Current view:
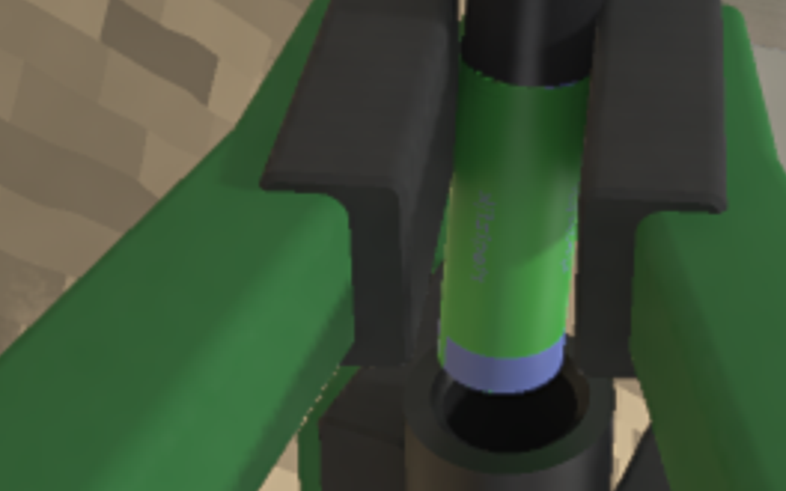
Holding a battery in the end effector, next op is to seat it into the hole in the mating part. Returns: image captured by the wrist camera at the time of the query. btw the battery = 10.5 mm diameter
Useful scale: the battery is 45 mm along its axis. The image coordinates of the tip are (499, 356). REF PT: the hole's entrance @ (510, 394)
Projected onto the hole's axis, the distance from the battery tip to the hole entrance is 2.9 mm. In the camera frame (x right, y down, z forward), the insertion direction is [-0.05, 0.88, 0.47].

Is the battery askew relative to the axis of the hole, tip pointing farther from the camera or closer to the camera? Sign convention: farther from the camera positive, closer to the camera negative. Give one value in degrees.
-4.8
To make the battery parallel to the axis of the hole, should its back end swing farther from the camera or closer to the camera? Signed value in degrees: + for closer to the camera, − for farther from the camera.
4.8
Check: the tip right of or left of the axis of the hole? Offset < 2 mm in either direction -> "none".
none
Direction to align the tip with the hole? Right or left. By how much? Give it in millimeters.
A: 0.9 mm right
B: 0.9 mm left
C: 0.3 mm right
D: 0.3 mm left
A
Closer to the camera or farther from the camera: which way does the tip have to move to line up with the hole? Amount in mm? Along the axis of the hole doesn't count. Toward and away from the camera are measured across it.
1.5 mm closer
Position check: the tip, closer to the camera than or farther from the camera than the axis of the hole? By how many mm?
1.5 mm farther
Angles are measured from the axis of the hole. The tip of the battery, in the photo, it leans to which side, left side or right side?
left
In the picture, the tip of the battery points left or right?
left
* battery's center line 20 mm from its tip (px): (519, 151)
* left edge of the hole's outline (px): (442, 395)
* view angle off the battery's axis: 52.4 deg
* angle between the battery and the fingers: 95.2 deg
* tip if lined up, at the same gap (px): (510, 368)
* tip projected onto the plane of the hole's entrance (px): (499, 382)
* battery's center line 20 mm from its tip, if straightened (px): (500, 162)
